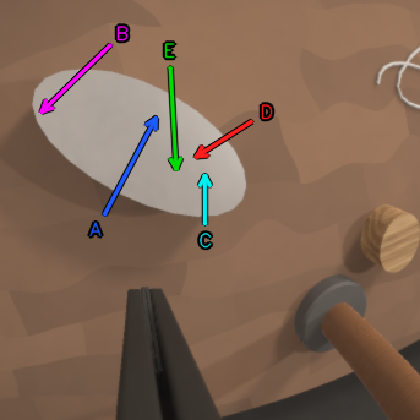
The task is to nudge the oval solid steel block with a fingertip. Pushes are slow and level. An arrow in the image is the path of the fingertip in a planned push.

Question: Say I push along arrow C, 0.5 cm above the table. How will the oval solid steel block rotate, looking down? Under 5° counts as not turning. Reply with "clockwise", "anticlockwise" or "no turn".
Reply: anticlockwise
